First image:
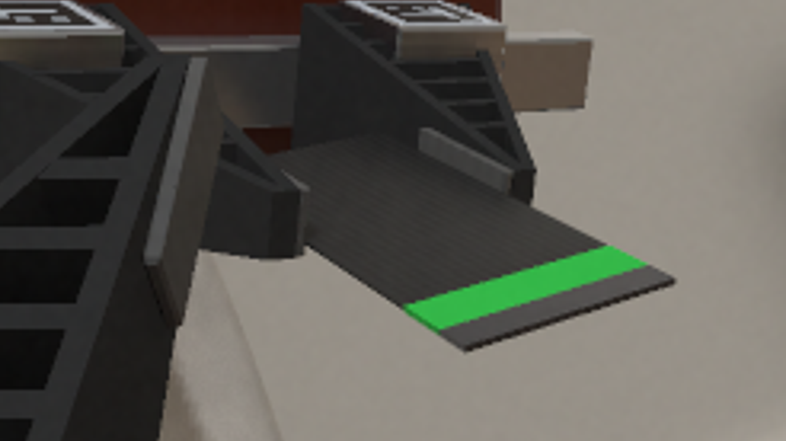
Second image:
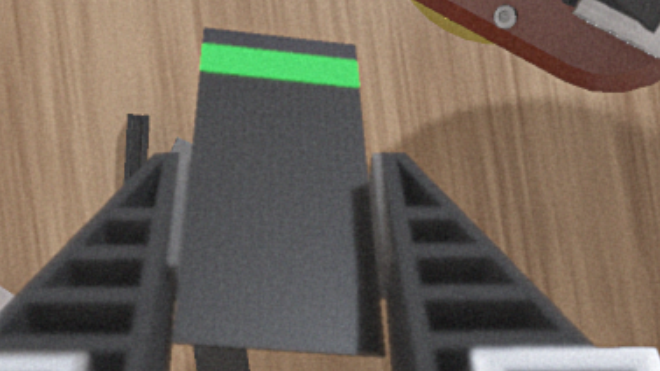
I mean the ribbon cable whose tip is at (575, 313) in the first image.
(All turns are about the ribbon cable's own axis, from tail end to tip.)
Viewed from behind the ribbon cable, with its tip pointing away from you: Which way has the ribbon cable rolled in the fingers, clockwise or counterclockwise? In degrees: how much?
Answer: 8 deg clockwise
